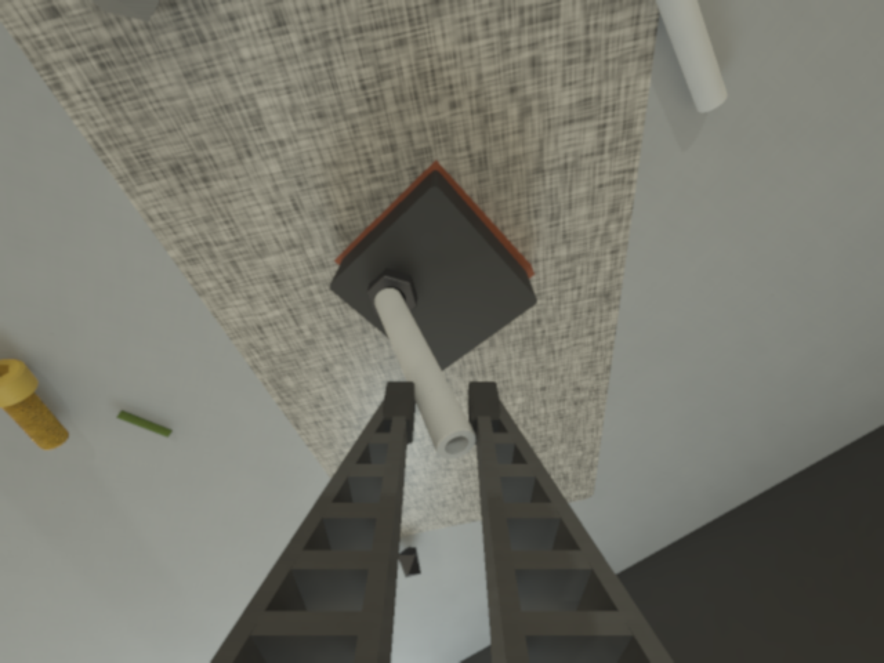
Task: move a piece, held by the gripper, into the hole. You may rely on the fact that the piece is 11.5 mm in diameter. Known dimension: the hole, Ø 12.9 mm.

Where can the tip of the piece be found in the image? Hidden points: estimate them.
(388, 300)

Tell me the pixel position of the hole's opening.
(391, 299)

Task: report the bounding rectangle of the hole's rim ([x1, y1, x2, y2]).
[377, 286, 406, 311]

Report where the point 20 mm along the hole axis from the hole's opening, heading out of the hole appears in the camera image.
(387, 322)

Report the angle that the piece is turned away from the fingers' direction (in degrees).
19

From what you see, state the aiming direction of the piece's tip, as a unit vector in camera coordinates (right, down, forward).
[-0.32, -0.54, 0.77]

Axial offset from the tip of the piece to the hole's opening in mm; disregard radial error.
11.2 mm

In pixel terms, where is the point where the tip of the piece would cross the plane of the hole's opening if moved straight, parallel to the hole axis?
(390, 288)

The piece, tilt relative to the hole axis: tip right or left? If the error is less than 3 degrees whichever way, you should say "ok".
Left

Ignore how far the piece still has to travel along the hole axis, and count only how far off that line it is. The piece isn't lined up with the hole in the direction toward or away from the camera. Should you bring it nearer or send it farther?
Farther

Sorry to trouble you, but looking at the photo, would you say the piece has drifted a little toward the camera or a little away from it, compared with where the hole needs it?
toward
